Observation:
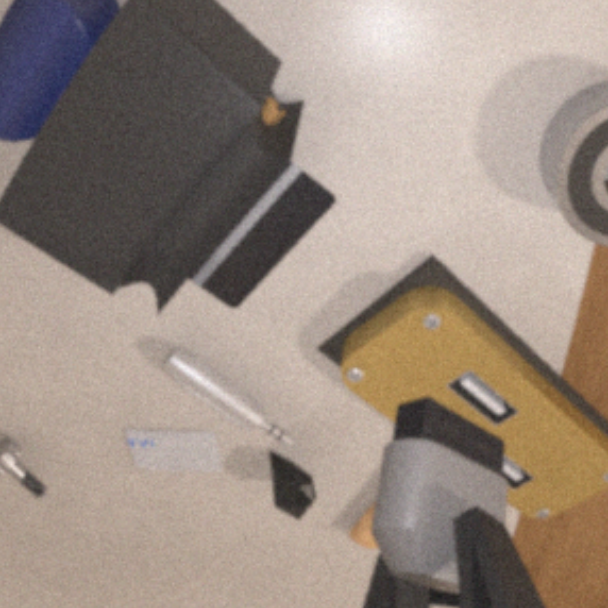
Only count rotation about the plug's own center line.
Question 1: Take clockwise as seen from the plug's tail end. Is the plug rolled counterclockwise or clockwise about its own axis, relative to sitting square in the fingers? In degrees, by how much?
counterclockwise, 2°
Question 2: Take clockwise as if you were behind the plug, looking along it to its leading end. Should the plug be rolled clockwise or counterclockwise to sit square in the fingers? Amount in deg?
clockwise, 2°
